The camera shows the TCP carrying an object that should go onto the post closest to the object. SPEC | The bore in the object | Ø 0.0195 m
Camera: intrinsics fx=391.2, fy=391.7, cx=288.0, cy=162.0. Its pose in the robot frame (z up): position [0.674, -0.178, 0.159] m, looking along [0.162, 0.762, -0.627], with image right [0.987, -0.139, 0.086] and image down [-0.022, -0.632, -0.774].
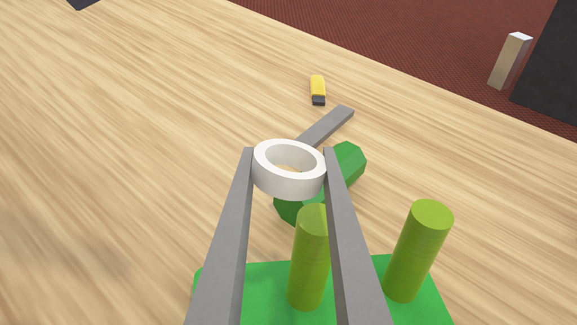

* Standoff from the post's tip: 2.16 cm

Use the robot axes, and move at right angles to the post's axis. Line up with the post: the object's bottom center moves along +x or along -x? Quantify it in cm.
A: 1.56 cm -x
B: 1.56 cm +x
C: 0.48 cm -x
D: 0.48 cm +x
B
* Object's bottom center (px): [286, 178]

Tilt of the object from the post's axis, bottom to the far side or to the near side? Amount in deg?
Near side, 8.6°

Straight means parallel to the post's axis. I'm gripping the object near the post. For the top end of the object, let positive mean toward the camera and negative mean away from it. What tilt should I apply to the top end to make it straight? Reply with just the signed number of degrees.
8.6
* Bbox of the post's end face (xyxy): [296, 202, 341, 236]
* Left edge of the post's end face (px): [297, 215]
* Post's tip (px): [319, 218]
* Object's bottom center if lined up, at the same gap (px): [326, 179]
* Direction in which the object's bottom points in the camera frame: [-0.20, 0.84, 0.51]

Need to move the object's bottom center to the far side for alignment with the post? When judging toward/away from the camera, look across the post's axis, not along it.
Yes
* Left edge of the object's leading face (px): [250, 170]

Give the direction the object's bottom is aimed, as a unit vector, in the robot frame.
[-0.13, -0.12, -0.98]
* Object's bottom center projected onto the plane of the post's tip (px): [281, 218]
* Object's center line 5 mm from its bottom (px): [288, 167]

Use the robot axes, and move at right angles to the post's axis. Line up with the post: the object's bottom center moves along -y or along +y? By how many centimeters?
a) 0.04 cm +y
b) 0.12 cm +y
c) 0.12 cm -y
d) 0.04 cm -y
c

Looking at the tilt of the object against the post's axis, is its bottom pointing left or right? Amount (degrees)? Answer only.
Left, 5.6°
